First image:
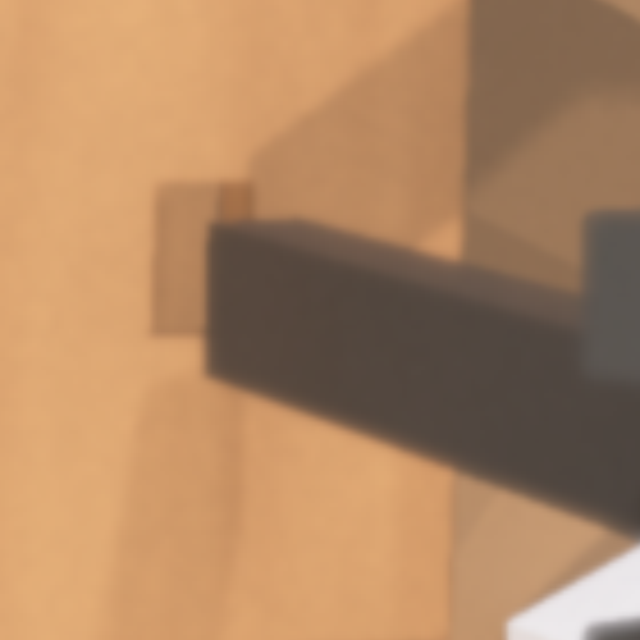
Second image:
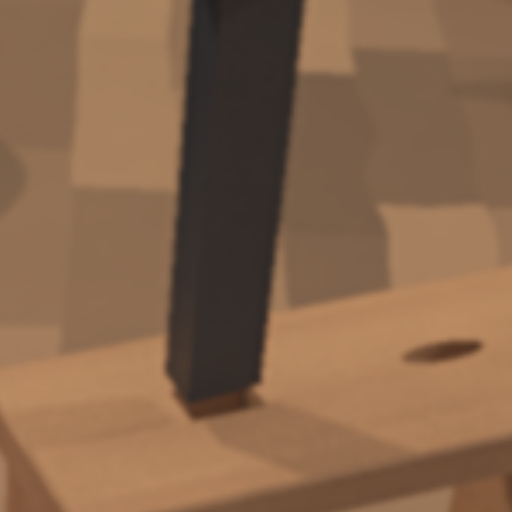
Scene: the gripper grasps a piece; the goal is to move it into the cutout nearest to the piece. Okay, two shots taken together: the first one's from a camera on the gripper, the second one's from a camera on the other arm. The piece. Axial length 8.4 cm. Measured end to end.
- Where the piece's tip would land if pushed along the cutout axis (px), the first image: x=227, y=290
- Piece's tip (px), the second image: x=212, y=381
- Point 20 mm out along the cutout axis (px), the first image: x=361, y=294
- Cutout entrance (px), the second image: x=218, y=398

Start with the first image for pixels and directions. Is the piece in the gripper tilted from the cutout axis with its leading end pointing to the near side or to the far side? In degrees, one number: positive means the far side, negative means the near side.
-5

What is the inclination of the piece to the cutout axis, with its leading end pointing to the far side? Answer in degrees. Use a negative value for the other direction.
-5
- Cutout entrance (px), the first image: x=202, y=258

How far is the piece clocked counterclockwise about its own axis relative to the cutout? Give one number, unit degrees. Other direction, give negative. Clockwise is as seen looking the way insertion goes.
2
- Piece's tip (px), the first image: x=249, y=295

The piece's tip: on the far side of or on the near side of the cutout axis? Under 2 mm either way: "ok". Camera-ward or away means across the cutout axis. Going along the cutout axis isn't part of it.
ok

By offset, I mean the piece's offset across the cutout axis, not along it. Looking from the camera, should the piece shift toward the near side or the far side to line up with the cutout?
Near side
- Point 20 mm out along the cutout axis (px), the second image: x=239, y=201
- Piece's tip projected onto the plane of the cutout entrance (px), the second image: x=209, y=409
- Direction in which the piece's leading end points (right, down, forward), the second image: [0.04, 0.71, 0.70]

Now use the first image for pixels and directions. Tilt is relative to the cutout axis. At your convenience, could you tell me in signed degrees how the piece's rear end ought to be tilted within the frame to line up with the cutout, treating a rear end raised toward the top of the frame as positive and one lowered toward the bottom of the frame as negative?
+2°

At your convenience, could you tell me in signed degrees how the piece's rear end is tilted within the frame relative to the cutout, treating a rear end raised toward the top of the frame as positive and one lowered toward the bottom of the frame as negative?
-2°
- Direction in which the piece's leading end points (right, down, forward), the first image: [-0.56, -0.07, 0.82]
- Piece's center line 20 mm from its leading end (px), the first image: x=450, y=360
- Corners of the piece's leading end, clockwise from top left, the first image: x=204, y=220, x=298, y=217, x=293, y=369, x=200, y=375
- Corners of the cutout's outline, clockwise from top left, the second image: x=169, y=391, x=243, y=376, x=268, y=405, x=192, y=422
